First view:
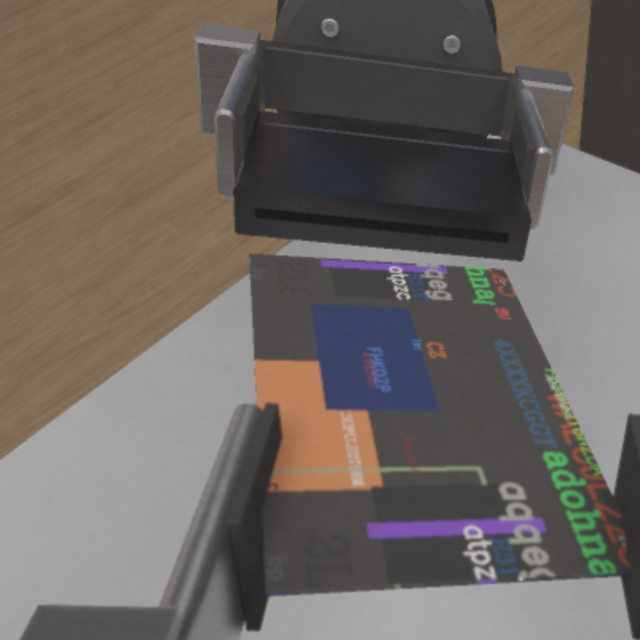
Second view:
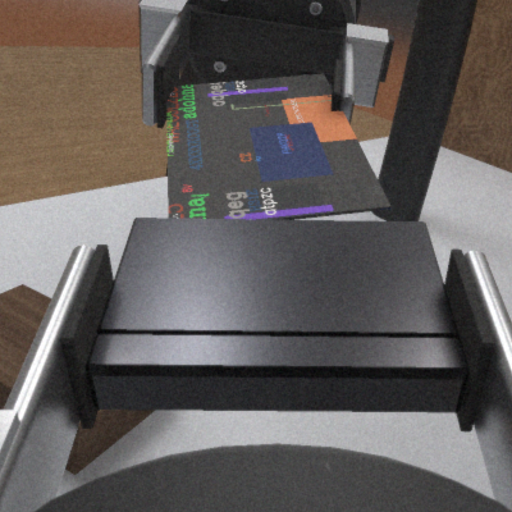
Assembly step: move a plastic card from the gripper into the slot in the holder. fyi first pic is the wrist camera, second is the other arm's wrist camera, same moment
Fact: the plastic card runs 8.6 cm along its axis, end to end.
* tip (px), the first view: (382, 262)
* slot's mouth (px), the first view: (384, 225)
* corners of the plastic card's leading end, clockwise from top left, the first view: (256, 253), (498, 268), (497, 271), (256, 257)
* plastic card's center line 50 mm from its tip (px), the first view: (424, 414)
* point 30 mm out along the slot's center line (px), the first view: (383, 298)
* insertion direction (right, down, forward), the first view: [-0.08, -0.64, 0.76]
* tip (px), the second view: (282, 220)
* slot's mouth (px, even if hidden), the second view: (280, 240)
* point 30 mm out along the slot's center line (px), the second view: (281, 173)
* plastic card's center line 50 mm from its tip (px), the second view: (258, 127)
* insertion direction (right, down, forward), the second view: [0.01, 0.58, -0.81]
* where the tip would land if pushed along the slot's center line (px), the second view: (281, 249)
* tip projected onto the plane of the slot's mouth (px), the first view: (382, 235)
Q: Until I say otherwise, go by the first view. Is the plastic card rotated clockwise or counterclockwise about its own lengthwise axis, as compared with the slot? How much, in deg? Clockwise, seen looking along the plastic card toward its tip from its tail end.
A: clockwise, 2.8°
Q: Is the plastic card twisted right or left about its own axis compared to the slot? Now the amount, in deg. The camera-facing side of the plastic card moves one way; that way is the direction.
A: right, 2.8°
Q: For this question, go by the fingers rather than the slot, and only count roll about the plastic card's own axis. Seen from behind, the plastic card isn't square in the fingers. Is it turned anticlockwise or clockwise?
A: clockwise
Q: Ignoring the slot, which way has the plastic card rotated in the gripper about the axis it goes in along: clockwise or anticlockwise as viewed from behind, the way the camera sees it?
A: clockwise
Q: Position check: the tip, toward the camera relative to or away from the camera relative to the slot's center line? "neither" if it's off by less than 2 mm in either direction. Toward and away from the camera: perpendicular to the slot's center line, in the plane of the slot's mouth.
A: away
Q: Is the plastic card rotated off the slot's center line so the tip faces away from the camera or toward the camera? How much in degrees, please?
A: toward, 0.4°
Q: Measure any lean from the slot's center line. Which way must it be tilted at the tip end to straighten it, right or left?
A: right
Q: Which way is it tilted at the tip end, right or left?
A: left
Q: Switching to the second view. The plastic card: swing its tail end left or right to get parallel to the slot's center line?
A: right
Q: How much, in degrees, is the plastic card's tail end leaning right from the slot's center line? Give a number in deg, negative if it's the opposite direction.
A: -8.5
